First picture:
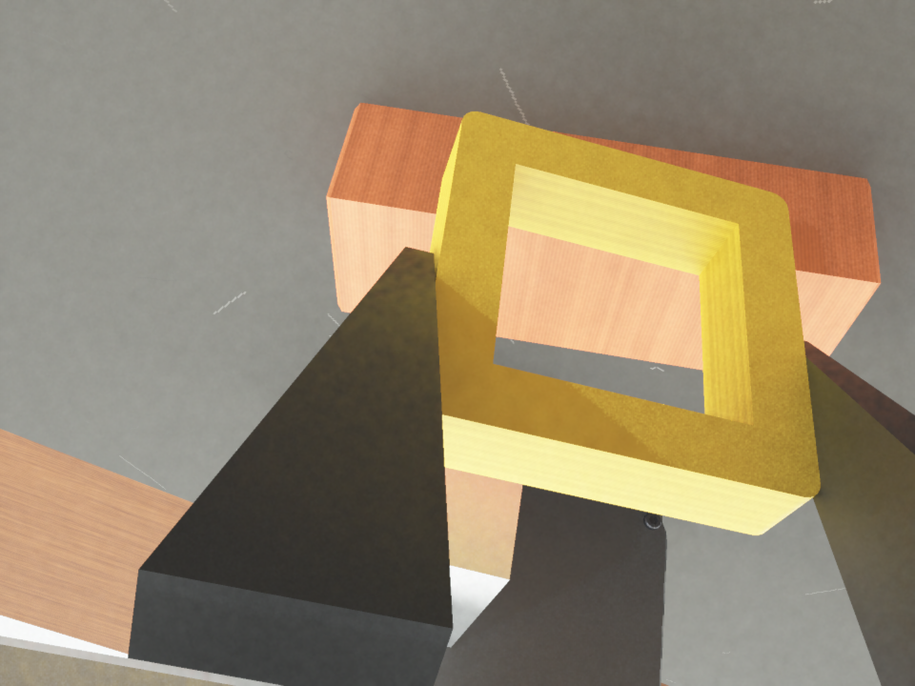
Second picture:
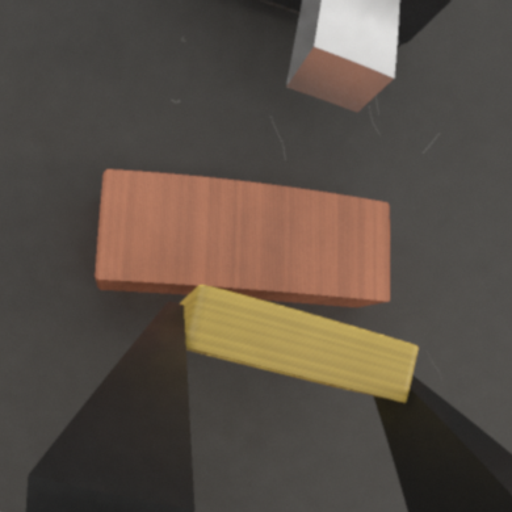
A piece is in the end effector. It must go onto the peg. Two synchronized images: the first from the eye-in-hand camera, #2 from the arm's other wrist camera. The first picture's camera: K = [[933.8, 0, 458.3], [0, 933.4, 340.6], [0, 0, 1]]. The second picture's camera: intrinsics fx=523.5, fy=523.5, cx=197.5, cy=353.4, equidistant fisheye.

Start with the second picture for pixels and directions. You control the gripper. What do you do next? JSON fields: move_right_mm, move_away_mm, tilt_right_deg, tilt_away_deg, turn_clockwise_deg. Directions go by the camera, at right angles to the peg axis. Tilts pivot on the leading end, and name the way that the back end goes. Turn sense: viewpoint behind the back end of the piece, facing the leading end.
{"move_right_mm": 2.9, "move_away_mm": 2.2, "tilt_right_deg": 2, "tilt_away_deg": -1, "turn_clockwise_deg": 2}
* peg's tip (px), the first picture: (461, 510)
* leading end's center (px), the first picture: (593, 338)
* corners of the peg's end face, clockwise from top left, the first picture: (415, 445), (524, 472), (509, 579), (393, 552)
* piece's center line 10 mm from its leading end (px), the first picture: (618, 300)
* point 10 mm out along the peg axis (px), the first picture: (471, 493)
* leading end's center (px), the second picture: (285, 321)
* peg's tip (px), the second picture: (337, 81)
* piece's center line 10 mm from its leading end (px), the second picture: (276, 358)
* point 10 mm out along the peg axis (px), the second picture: (334, 108)
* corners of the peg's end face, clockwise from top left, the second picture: (314, 46), (394, 78), (357, 112), (286, 87)
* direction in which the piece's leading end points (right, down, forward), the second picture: [0.24, -0.97, 0.01]
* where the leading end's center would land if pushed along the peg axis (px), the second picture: (329, 76)
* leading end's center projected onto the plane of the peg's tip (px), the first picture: (475, 519)
